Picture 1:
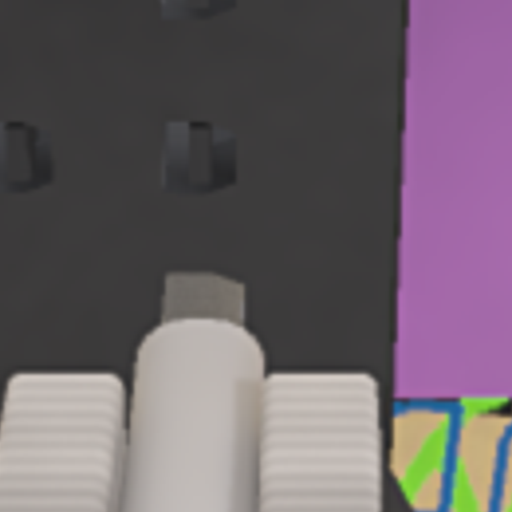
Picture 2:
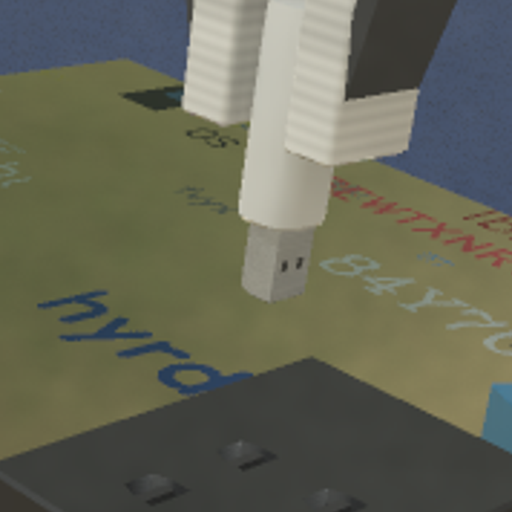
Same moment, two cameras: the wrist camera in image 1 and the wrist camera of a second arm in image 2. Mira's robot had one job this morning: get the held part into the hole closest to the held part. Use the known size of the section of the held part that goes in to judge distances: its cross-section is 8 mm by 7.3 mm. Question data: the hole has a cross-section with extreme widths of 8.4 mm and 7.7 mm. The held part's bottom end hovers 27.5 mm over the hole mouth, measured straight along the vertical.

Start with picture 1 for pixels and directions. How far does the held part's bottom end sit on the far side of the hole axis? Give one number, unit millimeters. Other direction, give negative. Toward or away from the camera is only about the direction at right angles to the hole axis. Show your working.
Picture 1: leading end at [206, 308], hole at [199, 158]
Picture 2: leading end at [269, 291], hole at [245, 454]
Let g be the gap along the axis, d the offset away from picture 1's camera, and s the offset to the right in picture 1
s ≈ 1.5 mm
In picture 1 it looks 14.3 mm out along the axis: 0.44 g + 0.9 d - 0.01 s = 14.3
In picture 2 it looks 25.8 mm out along the axis: 0.89 g + 0.32 d + 0.32 s = 25.8
Solving: g = 27.6 mm, d = 2.4 mm
Answer: 2.4
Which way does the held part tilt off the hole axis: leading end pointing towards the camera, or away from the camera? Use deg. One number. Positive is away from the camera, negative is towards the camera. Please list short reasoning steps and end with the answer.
If it were straight, the held part would be seen about 30° from end-on
It's seen about 31° from end-on
Its rear end leans 31 - 30 = 1° away from the camera, so its leading end points towards the camera
Answer: -1
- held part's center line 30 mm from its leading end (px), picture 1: [192, 495]
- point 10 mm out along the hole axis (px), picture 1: [196, 201]
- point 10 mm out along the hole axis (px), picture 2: [252, 399]
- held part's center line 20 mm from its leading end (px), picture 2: [288, 167]
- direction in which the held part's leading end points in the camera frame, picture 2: [-0.10, 0.86, 0.50]
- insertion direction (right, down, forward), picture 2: [-0.07, 0.86, 0.50]
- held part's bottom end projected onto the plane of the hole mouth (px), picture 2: [250, 447]
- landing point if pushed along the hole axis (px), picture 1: [212, 180]
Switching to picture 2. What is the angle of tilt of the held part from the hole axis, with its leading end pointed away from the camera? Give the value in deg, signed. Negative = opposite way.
-1
